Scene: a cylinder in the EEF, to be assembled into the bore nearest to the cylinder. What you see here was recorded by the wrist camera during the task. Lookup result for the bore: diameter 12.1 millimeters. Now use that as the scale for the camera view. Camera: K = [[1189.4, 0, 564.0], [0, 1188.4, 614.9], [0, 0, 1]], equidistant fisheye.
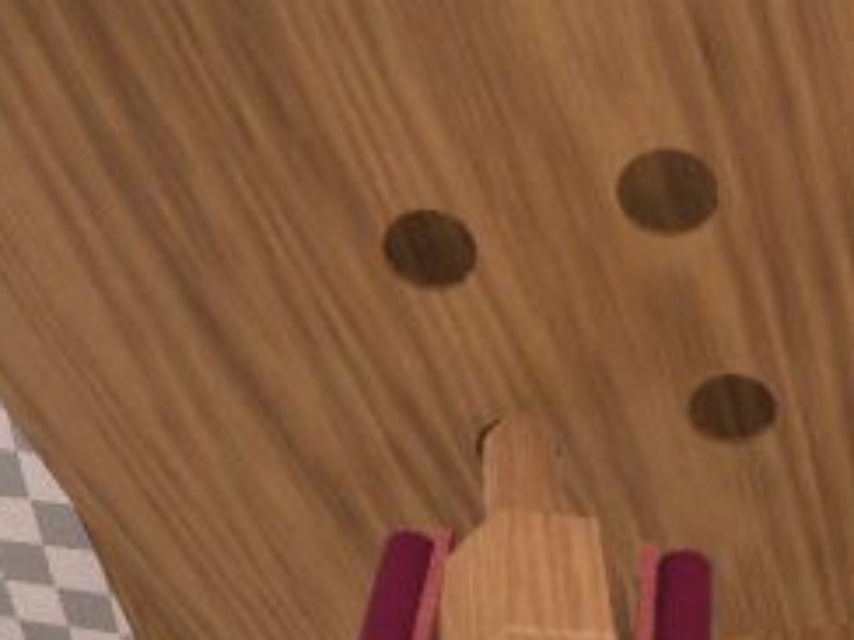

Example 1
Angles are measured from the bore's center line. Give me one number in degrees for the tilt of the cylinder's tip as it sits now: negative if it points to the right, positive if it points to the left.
+10°
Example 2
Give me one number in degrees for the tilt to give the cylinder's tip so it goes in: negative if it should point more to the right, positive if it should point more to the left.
-10°
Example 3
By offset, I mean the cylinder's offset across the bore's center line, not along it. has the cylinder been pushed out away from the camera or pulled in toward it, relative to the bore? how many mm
pulled in toward the camera, 7 mm
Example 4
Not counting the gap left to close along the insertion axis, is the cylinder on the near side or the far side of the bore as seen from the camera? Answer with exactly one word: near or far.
near
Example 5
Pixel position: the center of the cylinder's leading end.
(517, 419)
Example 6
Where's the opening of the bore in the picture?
(518, 451)
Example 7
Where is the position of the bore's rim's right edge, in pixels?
(560, 459)
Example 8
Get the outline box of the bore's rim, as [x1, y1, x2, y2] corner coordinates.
[475, 417, 560, 483]
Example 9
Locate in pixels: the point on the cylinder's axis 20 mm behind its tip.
(527, 521)
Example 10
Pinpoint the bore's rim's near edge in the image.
(524, 418)
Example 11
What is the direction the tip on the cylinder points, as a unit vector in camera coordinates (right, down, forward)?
[-0.09, -0.75, 0.65]
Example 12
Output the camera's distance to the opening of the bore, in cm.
16.8 cm
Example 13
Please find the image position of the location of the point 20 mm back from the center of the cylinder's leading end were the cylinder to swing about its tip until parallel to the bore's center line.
(498, 518)
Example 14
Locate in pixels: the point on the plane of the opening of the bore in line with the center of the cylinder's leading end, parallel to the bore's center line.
(518, 412)
